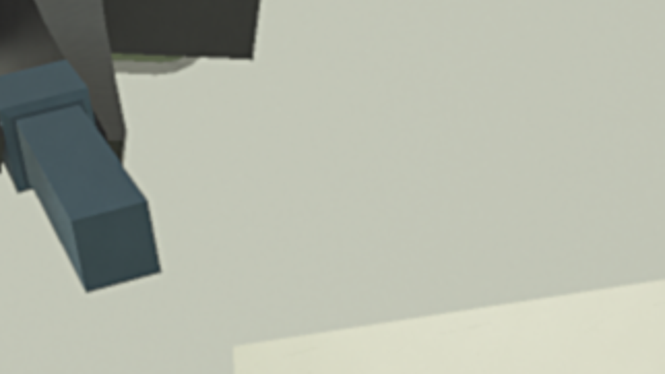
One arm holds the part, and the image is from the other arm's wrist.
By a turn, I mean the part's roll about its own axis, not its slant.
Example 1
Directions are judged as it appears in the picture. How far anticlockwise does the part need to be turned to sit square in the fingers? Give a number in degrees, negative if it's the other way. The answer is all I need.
-16.8
